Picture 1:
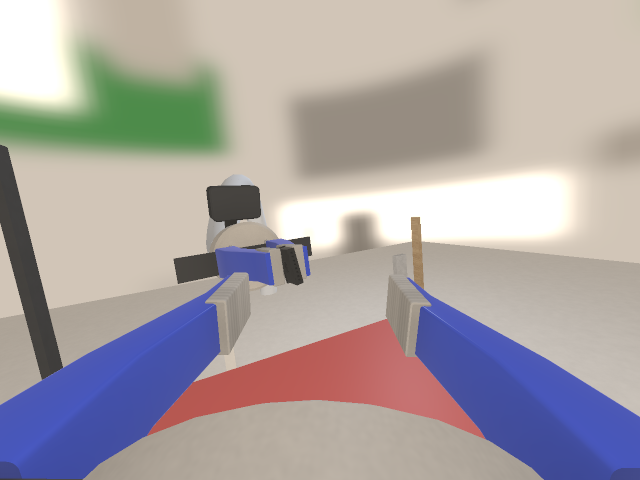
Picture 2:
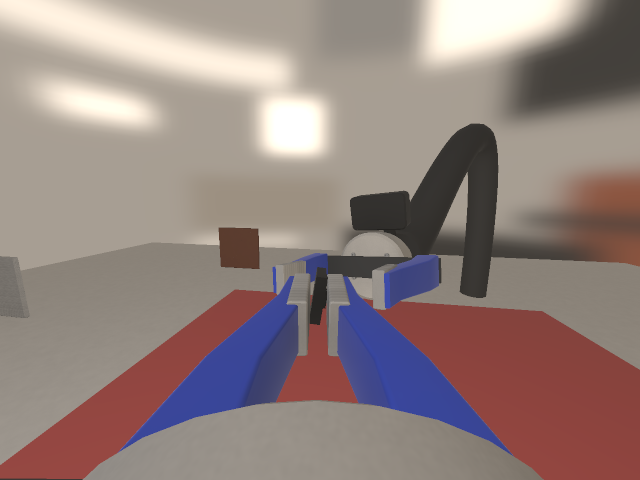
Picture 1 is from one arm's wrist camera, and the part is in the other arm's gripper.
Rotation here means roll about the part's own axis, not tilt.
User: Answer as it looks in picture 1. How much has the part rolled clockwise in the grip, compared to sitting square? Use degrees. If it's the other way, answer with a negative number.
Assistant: -8

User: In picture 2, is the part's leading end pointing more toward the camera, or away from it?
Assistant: Away
